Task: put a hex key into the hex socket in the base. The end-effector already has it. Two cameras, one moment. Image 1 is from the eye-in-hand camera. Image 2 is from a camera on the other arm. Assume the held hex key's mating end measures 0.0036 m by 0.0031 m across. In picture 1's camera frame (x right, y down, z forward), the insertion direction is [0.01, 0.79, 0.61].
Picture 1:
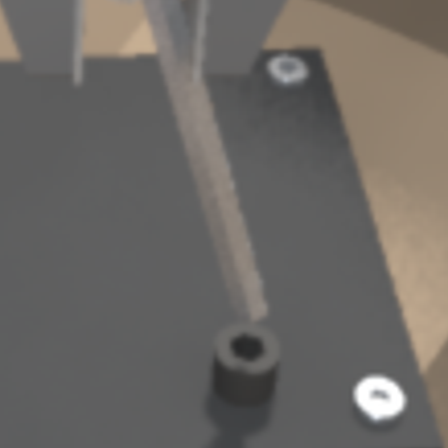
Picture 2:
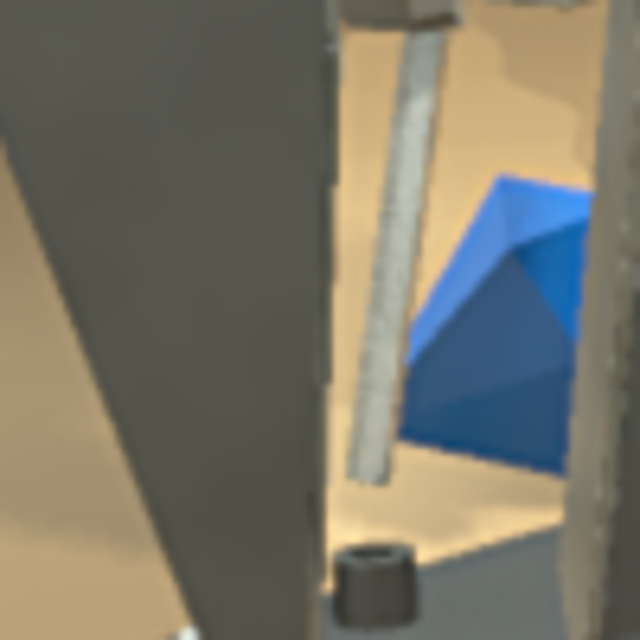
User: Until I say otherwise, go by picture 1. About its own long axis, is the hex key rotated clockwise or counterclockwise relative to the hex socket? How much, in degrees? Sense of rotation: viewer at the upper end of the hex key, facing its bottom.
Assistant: Can't tell exactly from this view: somewhere between 8° clockwise and 27° counterclockwise. I'd look again from closer, or from another side.

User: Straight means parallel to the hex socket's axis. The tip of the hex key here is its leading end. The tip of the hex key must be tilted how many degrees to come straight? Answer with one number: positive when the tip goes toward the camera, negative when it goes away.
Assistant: +4°

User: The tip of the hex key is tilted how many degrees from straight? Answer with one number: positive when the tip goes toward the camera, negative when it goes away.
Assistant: -4°

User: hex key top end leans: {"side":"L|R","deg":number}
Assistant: {"side":"L","deg":15}
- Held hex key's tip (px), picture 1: [251, 310]
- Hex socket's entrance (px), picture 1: [247, 347]
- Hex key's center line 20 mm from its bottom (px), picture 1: [211, 171]
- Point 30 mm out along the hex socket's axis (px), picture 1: [273, 126]
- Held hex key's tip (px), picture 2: [366, 482]
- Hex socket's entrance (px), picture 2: [372, 552]
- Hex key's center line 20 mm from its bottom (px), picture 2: [401, 221]
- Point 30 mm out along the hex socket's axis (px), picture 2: [341, 164]
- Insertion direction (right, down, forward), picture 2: [0.09, 0.96, 0.27]
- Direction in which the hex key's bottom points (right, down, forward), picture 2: [-0.13, 0.99, 0.12]
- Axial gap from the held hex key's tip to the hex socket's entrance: 5.5 mm
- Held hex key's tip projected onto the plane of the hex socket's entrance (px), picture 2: [372, 552]
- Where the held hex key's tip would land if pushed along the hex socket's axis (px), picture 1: [247, 347]
